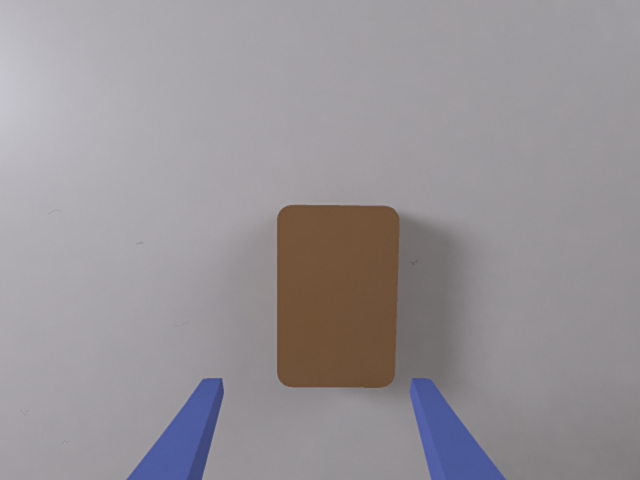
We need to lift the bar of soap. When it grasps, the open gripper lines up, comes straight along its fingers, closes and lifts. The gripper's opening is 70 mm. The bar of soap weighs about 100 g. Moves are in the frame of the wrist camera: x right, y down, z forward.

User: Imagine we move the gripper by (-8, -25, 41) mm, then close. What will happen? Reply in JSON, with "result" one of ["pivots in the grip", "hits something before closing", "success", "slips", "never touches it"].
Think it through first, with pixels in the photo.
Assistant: Open fingertips: (229, 299) and (373, 299)
Their height above the table: 20 mm
Way in: a finger hits the bar of soap at (386, 313).
Answer: {"result": "hits something before closing"}

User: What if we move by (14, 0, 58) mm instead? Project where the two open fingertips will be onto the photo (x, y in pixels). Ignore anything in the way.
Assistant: (279, 341) and (410, 341)

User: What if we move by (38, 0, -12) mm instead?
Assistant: (325, 397) and (529, 398)

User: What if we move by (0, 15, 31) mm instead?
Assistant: (241, 391) and (393, 391)

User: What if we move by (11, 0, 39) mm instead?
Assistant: (267, 352) and (413, 352)

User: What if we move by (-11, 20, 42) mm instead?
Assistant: (223, 392) and (367, 392)

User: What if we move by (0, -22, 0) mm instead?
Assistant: (223, 325) and (410, 326)

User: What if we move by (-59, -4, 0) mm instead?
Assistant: (65, 373) and (253, 373)
